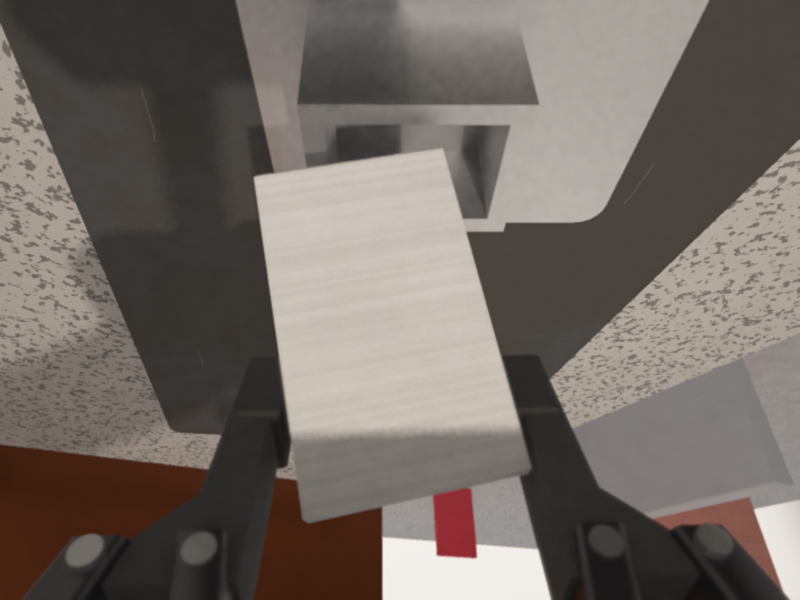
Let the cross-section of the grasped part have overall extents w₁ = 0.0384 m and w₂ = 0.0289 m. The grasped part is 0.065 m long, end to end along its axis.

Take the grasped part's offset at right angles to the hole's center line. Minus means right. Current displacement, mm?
14.5 mm

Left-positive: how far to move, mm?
-14.5 mm

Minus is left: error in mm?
-14.5 mm

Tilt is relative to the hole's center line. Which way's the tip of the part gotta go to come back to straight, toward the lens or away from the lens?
Away

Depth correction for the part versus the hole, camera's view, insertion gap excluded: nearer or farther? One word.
farther

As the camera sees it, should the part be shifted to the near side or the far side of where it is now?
the far side

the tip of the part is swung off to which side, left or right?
left

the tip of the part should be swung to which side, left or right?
right

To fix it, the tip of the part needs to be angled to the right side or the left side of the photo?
It needs to be angled to the right side.
